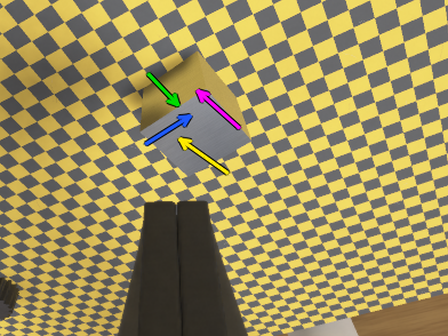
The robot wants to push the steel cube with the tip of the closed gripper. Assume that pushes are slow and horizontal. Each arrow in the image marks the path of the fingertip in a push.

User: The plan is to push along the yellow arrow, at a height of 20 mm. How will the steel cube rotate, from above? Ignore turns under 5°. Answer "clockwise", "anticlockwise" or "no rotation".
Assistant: clockwise
